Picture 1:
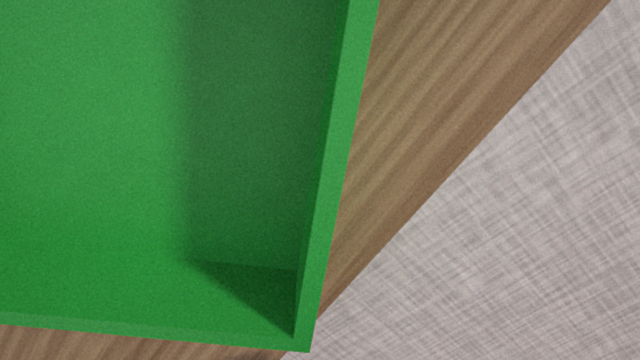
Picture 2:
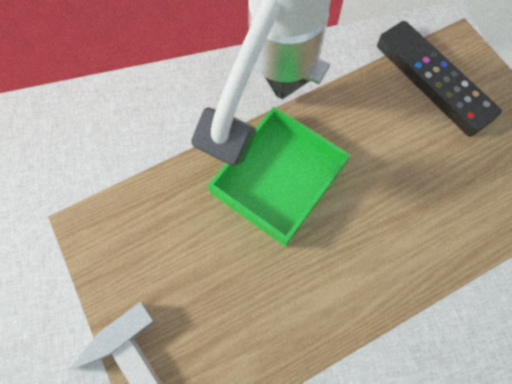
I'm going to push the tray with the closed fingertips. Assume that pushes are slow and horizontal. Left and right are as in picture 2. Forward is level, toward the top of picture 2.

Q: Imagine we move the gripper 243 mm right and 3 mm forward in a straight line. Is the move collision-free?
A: No
